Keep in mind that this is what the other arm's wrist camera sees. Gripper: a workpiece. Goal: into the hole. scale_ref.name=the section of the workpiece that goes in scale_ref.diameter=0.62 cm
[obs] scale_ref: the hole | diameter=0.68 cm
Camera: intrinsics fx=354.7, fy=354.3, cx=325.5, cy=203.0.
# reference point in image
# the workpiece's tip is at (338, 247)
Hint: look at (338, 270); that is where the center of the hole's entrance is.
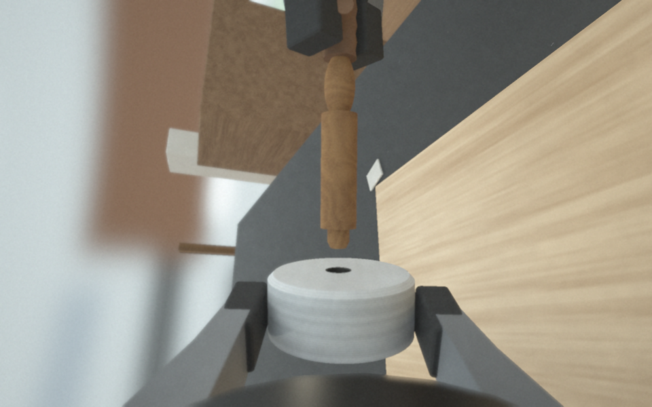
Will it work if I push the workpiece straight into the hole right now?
Yes. It's lined up and straight, so guide it straight in.
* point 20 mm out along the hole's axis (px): (338, 199)
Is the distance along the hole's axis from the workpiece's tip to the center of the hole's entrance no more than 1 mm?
no
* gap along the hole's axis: 6 mm
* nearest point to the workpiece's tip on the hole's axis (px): (338, 247)
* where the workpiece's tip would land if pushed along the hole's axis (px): (338, 270)
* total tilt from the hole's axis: 0.6°
